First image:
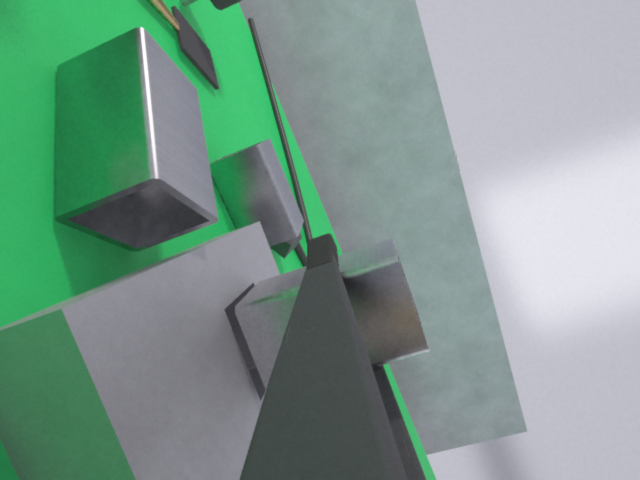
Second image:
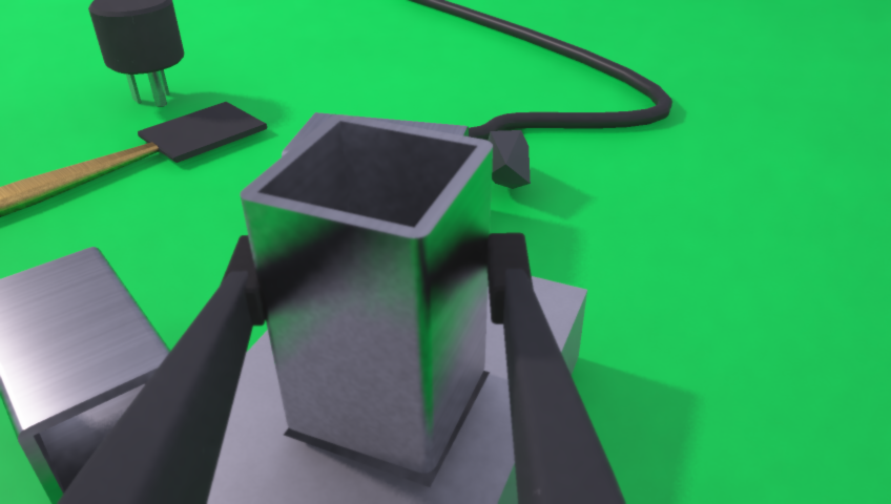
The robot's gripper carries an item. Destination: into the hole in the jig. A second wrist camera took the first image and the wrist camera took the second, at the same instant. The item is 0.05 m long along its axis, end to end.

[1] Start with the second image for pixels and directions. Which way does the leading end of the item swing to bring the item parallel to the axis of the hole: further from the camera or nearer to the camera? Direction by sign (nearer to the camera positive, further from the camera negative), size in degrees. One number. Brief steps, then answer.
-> If it were straight, the item would be seen about 43° from end-on
It's seen about 43° from end-on
Its tail end leans 43 - 43 = 0°
So: 0
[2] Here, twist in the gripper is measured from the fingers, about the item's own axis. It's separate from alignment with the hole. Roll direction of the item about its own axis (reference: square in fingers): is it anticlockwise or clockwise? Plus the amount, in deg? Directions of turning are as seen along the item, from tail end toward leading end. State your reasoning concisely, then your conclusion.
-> Across its leading end, its midline runs from (322, 371) to (461, 414)
Square in the fingers, that would run from (313, 392) to (466, 391)
So it's rolled about 22° clockwise
So: clockwise, 22°
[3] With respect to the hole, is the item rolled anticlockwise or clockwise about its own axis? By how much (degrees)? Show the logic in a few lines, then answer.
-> Across its leading end, its midline runs from (322, 371) to (461, 414)
Matched to the hole, that would run from (323, 370) to (461, 415)
So it's rolled about 1° anticlockwise
So: anticlockwise, 1°
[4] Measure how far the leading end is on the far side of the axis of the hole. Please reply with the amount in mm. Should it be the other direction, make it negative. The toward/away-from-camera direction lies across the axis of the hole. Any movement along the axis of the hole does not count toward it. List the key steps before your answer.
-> The second image: leading end at (389, 392), hole at (391, 402)
The first image: leading end at (264, 333), hole at (256, 335)
Let g be the gap along the axis, d the offset away from the second image's camera, and s the offset to the right in the second image
s ≈ -0.1 mm
In the second image it looks 1.9 mm out along the axis: 0.68 g + 0.74 d = 1.9
In the first image it looks 2.7 mm out along the axis: 0.93 g + 0.26 d + 0.28 s = 2.7
Solving: g = 3.0 mm, d = -0.2 mm
So: -0.2
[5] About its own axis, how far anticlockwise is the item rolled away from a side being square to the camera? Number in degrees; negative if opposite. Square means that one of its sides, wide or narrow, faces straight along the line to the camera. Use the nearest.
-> -29
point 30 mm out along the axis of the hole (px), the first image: (340, 310)
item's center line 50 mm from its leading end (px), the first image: (409, 289)
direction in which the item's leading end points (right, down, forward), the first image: [-0.93, 0.32, 0.18]
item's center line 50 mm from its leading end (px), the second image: (372, 168)
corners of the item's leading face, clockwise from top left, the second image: (357, 325), (488, 361), (430, 476), (282, 426)
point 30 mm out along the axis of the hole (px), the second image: (381, 282)
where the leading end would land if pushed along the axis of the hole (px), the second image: (390, 402)
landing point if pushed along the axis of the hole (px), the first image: (256, 336)
